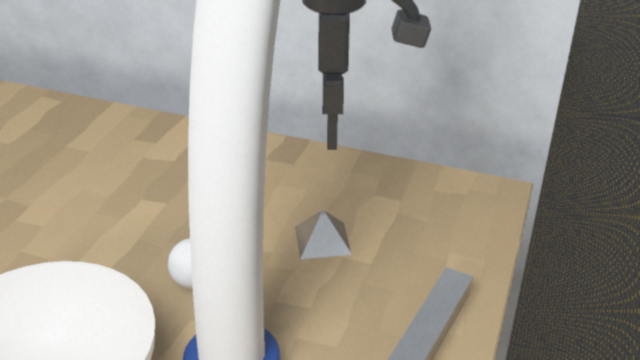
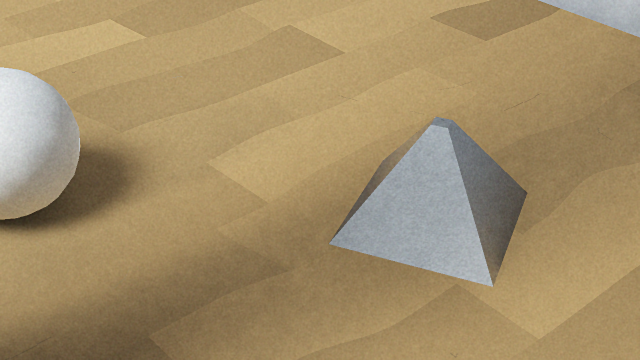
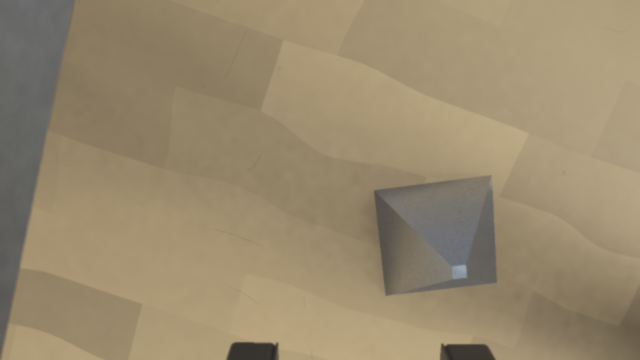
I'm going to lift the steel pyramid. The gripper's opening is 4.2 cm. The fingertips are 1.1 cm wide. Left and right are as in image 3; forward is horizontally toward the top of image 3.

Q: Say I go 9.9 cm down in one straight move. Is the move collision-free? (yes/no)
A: no
